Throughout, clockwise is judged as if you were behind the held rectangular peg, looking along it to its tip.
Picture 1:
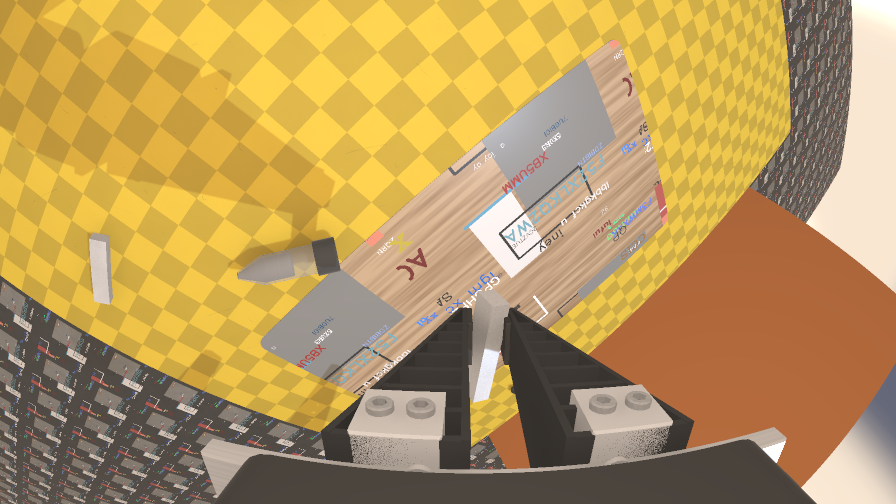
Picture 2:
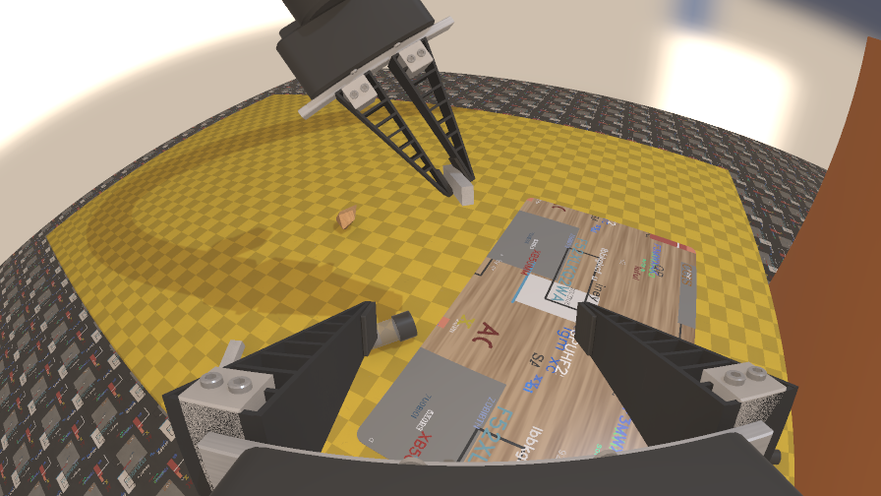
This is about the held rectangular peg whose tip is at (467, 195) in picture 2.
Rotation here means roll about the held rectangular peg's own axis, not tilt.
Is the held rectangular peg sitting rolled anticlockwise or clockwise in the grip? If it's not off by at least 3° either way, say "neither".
Anticlockwise

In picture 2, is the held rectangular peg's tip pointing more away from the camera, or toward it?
Toward
